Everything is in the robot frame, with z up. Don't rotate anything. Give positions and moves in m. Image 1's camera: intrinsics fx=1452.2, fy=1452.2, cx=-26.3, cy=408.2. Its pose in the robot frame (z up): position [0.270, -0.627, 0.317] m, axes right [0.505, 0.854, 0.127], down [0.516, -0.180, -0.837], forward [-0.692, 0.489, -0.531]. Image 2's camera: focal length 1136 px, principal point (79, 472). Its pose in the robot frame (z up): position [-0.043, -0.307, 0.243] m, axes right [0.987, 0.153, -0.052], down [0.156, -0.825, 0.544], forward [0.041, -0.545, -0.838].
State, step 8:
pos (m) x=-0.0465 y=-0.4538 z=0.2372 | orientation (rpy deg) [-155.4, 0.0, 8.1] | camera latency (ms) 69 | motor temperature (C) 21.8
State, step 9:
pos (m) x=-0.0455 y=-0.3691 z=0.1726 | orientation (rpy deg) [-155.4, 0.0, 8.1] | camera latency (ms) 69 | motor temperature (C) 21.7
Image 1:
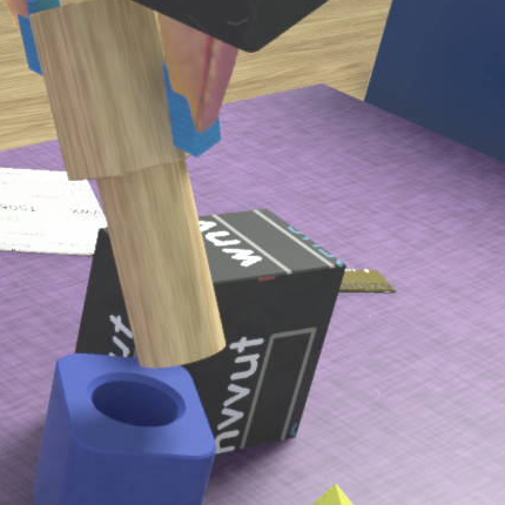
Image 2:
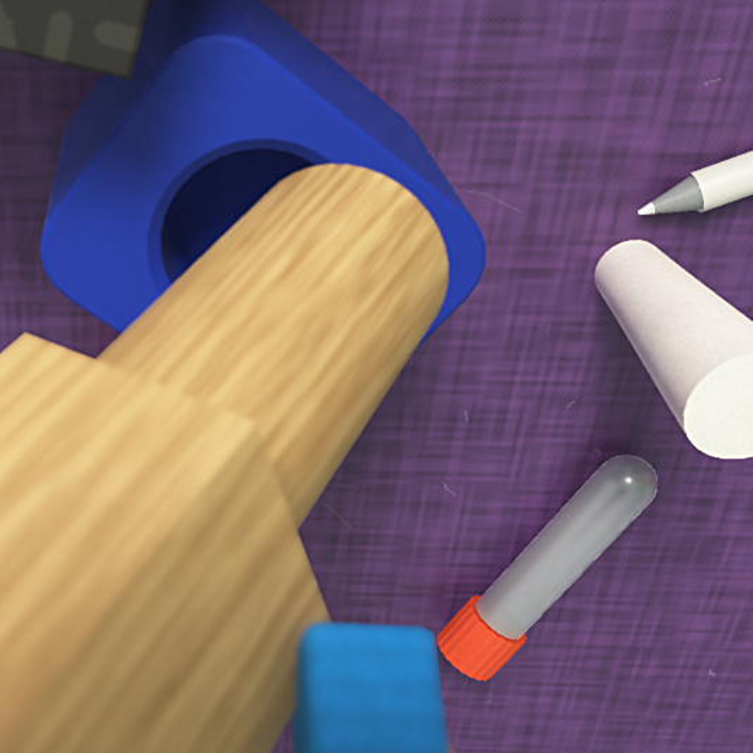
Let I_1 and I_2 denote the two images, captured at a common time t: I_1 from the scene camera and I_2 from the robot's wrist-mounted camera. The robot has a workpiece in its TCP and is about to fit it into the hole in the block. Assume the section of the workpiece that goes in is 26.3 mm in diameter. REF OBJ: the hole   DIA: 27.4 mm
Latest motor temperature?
21.7 C
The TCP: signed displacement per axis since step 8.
x=0.0010 y=0.0847 z=-0.0646
